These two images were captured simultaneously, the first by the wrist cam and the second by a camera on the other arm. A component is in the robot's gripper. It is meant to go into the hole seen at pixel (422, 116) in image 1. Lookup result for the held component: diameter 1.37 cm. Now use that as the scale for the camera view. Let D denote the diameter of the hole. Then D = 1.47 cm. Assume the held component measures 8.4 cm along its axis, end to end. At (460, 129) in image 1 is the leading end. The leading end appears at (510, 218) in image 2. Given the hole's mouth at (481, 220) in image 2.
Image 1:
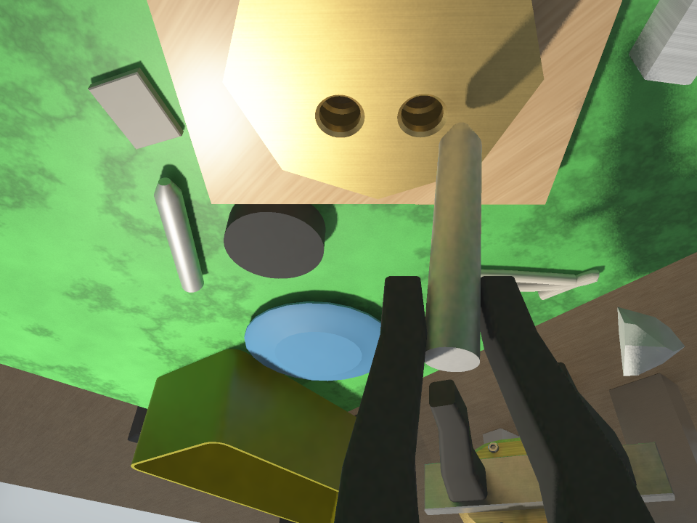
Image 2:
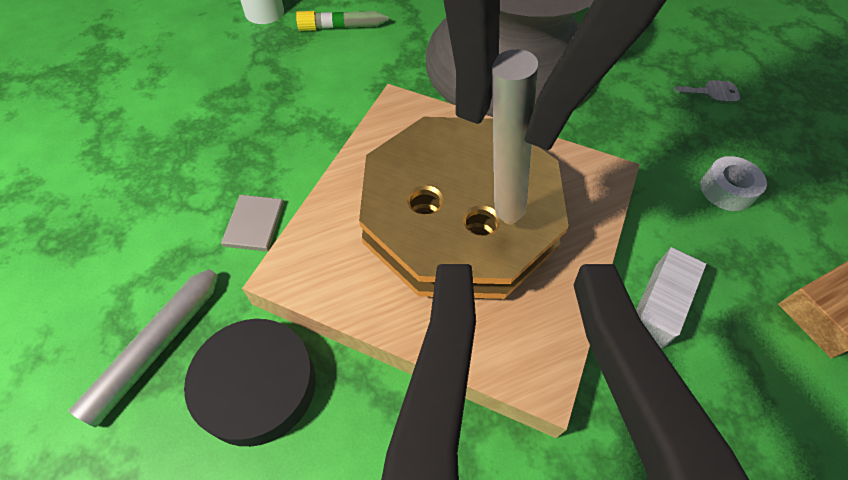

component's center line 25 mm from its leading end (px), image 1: (458, 183)
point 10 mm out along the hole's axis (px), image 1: (424, 133)
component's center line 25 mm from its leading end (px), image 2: (511, 184)
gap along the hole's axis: 8.2 mm
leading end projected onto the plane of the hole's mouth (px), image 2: (507, 228)
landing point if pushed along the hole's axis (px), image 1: (458, 115)
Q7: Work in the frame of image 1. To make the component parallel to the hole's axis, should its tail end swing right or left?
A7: right
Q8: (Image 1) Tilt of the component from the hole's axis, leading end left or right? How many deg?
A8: 8° right
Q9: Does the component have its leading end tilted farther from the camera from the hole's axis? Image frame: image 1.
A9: no
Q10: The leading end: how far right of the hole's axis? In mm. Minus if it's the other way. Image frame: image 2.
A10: 12.2
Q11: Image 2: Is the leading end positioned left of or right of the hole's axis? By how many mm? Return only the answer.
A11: 12.2 mm right
